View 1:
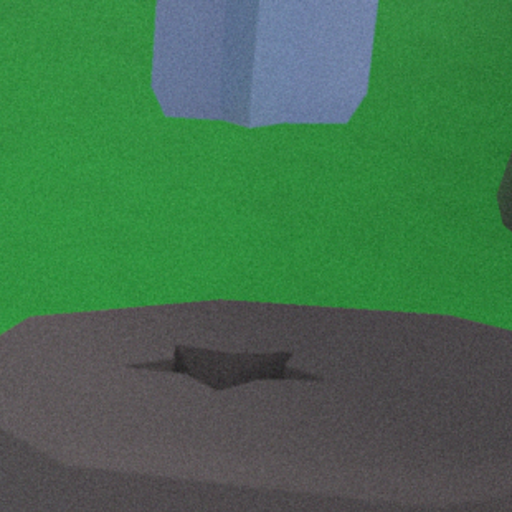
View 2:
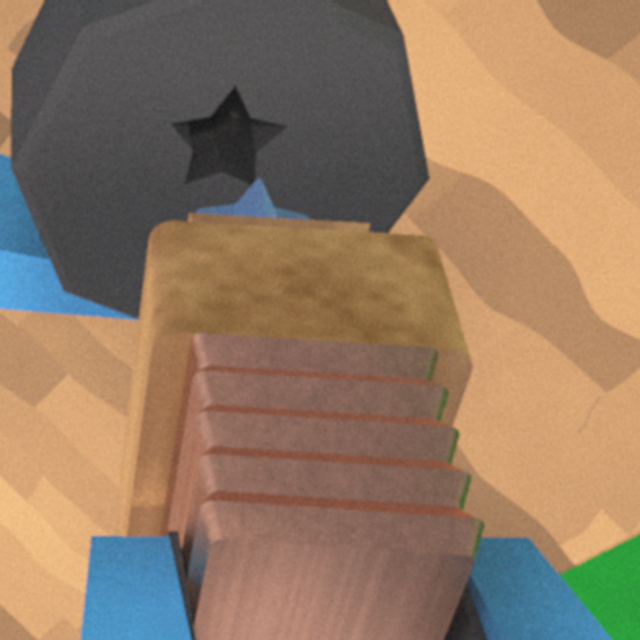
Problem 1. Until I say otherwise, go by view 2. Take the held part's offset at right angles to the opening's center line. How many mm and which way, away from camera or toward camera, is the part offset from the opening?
1.2 mm away from the camera.

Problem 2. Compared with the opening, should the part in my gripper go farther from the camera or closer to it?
It should go closer to the camera.

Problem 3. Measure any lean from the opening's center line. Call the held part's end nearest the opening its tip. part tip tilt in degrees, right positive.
3.4

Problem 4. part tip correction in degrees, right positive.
-3.4
